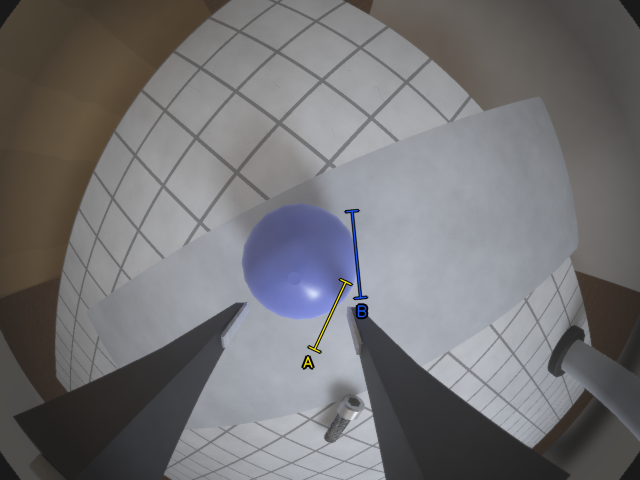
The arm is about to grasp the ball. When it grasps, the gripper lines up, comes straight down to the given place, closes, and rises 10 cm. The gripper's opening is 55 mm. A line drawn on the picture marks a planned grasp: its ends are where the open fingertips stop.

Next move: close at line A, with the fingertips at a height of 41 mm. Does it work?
No
